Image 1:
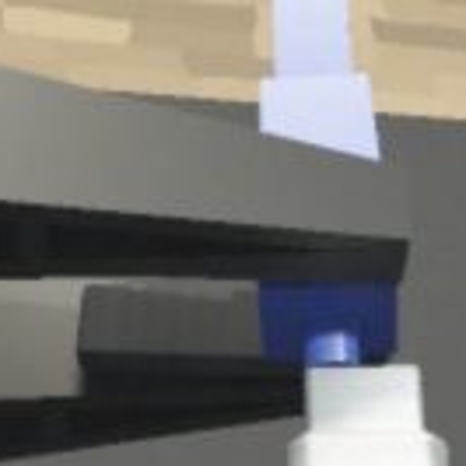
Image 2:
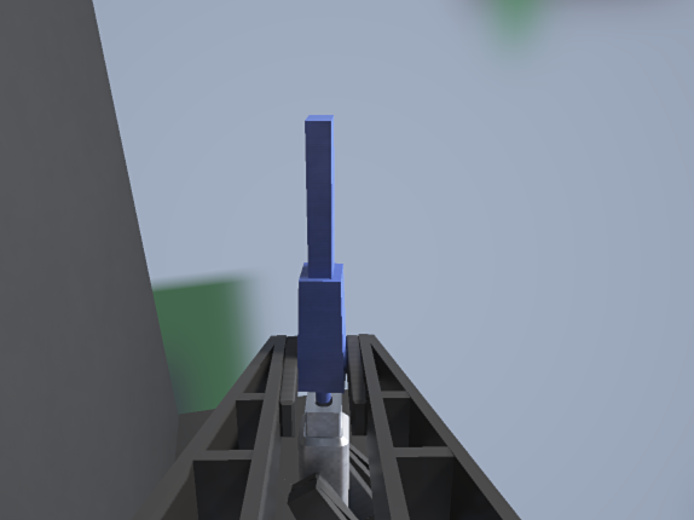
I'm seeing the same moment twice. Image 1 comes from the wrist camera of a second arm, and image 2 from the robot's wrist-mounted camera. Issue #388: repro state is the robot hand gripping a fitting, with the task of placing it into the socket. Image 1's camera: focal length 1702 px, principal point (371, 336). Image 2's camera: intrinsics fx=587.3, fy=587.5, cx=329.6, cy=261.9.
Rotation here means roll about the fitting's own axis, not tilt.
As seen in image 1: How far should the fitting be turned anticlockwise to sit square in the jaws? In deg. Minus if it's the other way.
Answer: -5
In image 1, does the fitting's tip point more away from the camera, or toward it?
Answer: Toward
